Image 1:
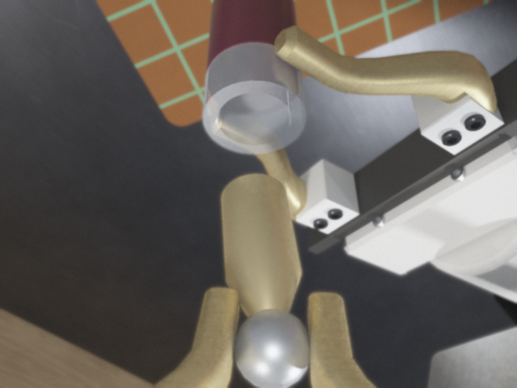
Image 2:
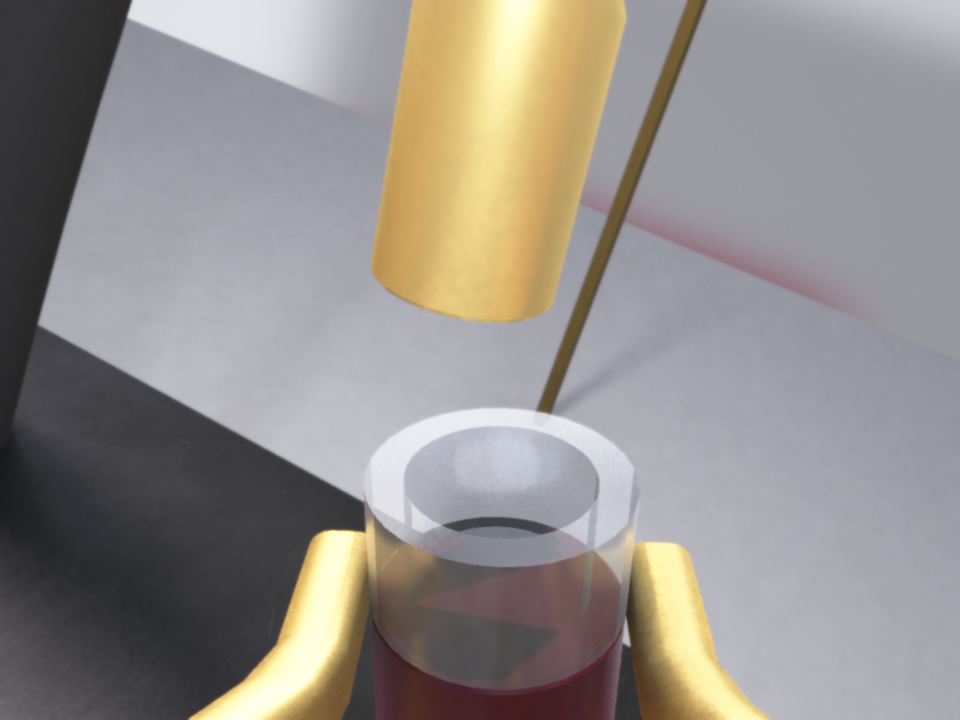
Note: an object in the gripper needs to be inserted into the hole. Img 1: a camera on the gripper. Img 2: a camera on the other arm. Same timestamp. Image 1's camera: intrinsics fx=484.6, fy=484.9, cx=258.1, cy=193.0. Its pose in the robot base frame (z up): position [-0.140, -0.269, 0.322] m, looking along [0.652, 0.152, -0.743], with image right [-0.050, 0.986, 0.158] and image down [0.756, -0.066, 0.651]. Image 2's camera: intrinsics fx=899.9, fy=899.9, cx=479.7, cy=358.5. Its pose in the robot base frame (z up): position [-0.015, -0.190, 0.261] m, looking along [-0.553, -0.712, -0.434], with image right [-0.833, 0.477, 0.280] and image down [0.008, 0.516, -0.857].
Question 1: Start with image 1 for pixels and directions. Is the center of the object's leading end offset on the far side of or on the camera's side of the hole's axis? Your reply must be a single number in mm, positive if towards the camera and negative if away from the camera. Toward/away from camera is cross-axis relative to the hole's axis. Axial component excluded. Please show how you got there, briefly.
Image 1: leading end at x=253, y=196, hole at x=254, y=120
Image 2: leading end at x=461, y=285, hole at x=501, y=476
Let g be the gap along the axis, d the offset away from image 1's camera, and s the offset to the right in image 1
s ≈ -0.5 mm
In image 1 it looks 19.3 mm out along the axis: 0.72 g + 0.7 d = 19.3
In image 2 it looks 17.0 mm out along the axis: 0.82 g - 0.33 d - 0.46 s = 17.0
Solving: g = 22.3 mm, d = 4.6 mm
=> -4.6
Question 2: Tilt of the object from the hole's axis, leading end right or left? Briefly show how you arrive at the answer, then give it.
Leading end at x=253, y=196
30 mm back along its center line: x=266, y=296
If it were straight, that would be at x=254, y=308
The difference has a component of 11.4 px right
At about 4.64 px/mm, that's 11.4 / 4.64 = 2.5 mm
Its tail end leans asin(2.5 / 30) = 5° that way, so its leading end points left
=> Left
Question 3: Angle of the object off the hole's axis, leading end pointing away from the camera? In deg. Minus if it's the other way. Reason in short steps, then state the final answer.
If it were straight, the object would be seen about 55° from end-on
It's seen about 45° from end-on
Its tail end leans 55 - 45 = 10° towards the camera, so its leading end points away from the camera
=> 10
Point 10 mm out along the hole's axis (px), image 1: x=255, y=148
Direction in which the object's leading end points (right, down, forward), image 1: [-0.09, -0.70, 0.71]
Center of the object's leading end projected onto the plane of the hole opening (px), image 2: x=460, y=489
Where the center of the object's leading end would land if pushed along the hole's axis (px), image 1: x=253, y=132
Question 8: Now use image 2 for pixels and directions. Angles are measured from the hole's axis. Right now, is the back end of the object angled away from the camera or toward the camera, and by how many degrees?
Away from the camera, 2 degrees
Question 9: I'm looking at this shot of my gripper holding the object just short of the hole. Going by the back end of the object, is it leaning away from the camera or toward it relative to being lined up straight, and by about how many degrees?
Away from the camera, 2°
